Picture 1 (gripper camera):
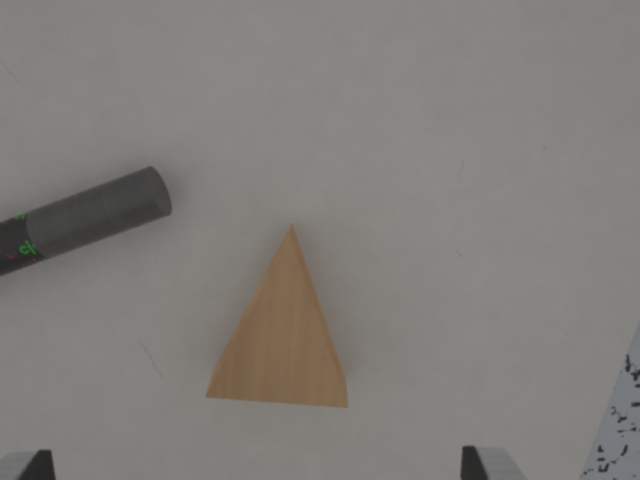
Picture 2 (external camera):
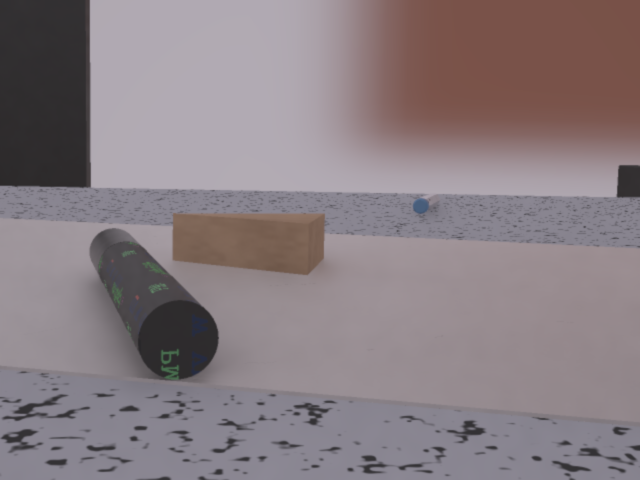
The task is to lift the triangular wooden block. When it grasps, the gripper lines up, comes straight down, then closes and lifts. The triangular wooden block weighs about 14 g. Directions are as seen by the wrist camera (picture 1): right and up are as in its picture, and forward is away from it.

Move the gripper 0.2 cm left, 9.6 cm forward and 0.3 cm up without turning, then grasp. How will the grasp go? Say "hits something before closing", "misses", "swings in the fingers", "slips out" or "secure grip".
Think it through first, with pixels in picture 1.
Open fingertips: [177, 345] and [386, 344]
Their height above the table: 1.3 cm
Way in: clear.
The fingers overlap it by 0.6 cm from their tips.
Width at the pads: 3.3 cm
Once gripped, the pads press on it about 25° from head-on.
Weight: about 14 g
Center of mass: [282, 338], 0.1 cm horizontally from the middle of where it's gripped
The pads can hold that.
Answer: secure grip

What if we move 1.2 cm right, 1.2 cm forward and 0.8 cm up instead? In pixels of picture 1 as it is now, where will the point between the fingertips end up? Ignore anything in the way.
[331, 397]

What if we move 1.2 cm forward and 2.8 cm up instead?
[264, 291]

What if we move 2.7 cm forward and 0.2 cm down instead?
[270, 426]
